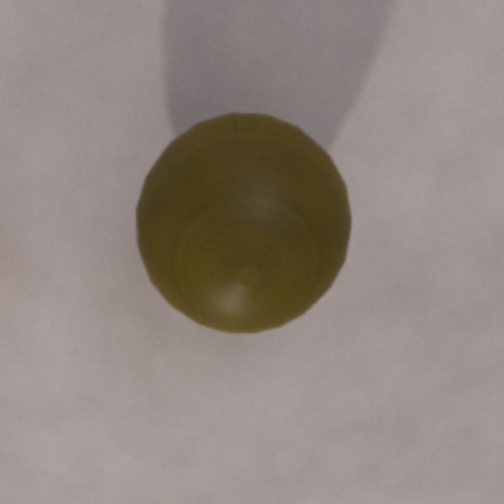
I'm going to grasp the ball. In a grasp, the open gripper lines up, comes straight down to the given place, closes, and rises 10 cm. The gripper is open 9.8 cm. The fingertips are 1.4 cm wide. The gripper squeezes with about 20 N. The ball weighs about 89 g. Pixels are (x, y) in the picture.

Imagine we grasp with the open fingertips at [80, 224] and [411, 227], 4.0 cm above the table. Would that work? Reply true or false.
true
